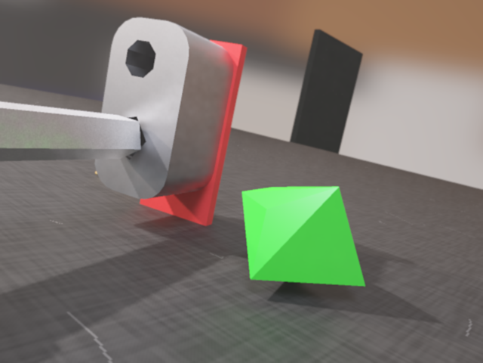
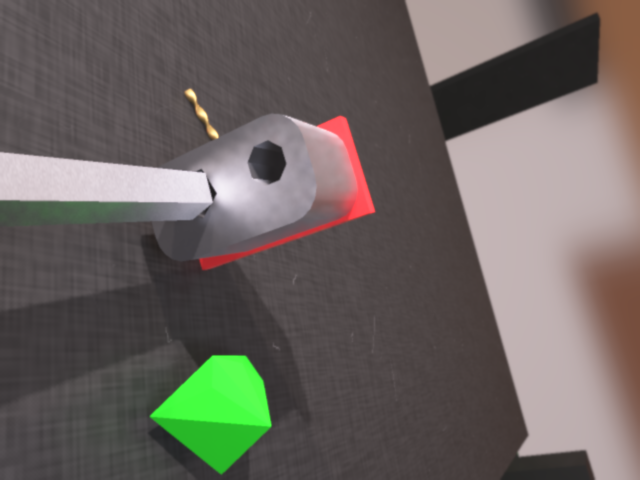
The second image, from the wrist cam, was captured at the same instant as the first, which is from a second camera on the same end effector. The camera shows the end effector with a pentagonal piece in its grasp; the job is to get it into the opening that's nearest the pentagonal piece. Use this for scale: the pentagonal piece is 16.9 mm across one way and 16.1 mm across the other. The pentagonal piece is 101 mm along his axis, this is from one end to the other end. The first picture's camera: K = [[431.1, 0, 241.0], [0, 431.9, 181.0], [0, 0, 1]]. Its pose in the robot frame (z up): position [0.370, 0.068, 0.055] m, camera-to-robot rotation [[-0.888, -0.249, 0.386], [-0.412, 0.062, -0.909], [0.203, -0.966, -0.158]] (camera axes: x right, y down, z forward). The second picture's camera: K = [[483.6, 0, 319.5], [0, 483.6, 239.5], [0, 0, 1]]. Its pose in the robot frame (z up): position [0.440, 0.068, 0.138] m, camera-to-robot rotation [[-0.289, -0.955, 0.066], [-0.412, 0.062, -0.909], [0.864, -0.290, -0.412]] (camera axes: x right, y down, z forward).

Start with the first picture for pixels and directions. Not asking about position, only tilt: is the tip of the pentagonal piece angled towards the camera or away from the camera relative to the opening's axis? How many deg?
0.0°
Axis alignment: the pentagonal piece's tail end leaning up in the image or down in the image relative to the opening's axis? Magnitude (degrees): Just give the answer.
0.0°
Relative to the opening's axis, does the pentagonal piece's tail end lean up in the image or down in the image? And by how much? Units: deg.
0.0°
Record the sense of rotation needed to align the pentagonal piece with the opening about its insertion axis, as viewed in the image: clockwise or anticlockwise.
anticlockwise
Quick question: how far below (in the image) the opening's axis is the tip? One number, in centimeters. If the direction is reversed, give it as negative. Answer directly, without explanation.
0.0
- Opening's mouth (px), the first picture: (127, 136)
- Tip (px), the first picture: (125, 136)
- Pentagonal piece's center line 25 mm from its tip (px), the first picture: (76, 134)
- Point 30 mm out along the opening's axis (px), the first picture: (68, 133)
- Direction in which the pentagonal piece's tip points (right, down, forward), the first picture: [0.41, -0.06, 0.91]
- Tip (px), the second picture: (193, 193)
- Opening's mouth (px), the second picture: (195, 193)
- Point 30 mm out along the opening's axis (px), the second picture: (129, 191)
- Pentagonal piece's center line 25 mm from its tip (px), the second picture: (139, 191)
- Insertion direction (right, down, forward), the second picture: [0.41, -0.06, 0.91]
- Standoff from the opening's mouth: 0.1 cm
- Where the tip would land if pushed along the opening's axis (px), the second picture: (195, 194)
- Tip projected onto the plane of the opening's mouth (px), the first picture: (127, 136)
